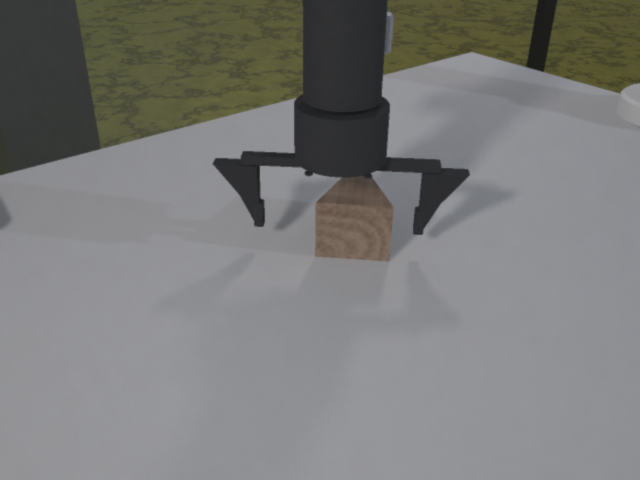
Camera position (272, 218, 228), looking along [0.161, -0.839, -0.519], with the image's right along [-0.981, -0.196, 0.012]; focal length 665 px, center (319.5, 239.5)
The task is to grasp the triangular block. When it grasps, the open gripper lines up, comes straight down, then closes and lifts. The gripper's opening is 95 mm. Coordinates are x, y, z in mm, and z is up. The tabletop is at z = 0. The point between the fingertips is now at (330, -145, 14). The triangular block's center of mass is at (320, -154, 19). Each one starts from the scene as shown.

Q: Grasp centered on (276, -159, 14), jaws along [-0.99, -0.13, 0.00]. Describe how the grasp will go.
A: A finger hits the triangular block on the way in.

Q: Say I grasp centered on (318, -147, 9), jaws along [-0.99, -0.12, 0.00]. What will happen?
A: It's held firmly, and lifts cleanly.

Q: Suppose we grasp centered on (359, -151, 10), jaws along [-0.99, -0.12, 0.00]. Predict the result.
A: A finger hits the triangular block on the way in.
